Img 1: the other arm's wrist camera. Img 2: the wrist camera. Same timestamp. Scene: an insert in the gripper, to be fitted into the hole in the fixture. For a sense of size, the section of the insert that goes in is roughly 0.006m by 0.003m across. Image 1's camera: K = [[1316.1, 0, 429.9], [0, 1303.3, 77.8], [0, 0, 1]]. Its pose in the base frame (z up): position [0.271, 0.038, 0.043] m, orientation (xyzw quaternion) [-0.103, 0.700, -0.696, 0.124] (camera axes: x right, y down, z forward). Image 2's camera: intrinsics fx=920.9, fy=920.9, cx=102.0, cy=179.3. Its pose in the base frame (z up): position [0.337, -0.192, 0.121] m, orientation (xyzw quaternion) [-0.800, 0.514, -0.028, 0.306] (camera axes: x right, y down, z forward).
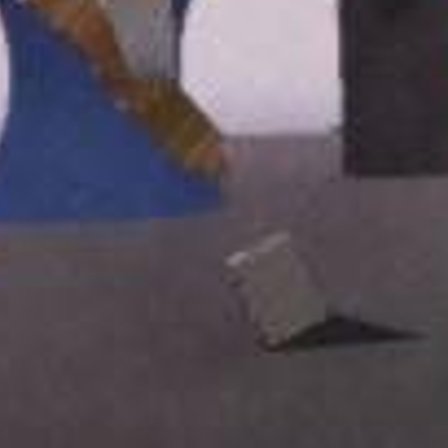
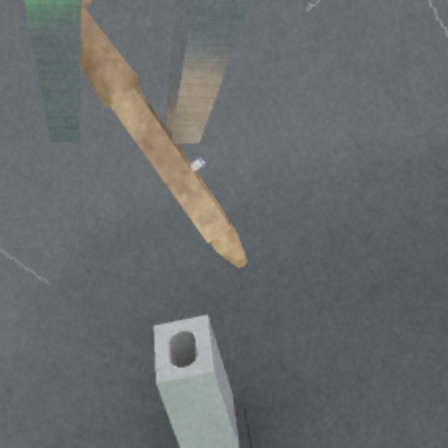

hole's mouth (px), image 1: (257, 248)
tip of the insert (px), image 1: (224, 174)
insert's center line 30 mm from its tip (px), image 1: (109, 50)
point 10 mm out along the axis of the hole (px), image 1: (230, 193)
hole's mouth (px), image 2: (182, 347)
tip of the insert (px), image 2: (241, 262)
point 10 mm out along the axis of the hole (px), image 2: (162, 287)
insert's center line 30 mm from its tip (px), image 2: (88, 44)
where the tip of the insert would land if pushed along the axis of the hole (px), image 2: (262, 339)
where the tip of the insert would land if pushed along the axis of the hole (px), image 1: (255, 238)

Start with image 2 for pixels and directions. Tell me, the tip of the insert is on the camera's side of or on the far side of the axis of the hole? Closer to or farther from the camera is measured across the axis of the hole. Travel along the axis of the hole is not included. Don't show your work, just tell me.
camera's side

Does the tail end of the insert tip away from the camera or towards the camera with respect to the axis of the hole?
away

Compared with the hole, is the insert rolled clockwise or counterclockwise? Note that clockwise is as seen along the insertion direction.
counterclockwise

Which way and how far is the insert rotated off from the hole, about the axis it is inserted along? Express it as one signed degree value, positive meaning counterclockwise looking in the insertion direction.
+9.6°

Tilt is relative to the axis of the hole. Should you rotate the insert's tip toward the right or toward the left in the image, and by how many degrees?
Toward the left, 17.6°

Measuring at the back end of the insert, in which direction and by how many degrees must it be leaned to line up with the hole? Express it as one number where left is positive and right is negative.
-17.6°

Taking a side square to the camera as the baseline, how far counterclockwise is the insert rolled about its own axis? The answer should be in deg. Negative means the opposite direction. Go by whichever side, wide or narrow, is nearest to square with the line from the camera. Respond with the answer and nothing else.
-3.6
